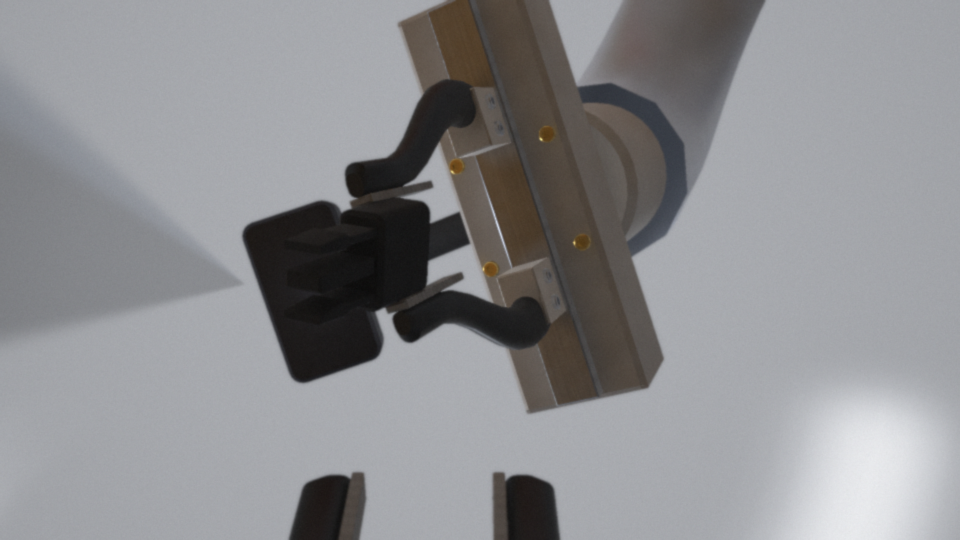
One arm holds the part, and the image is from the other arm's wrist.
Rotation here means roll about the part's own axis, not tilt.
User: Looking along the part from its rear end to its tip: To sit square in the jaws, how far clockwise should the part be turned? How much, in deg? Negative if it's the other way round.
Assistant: 24.0
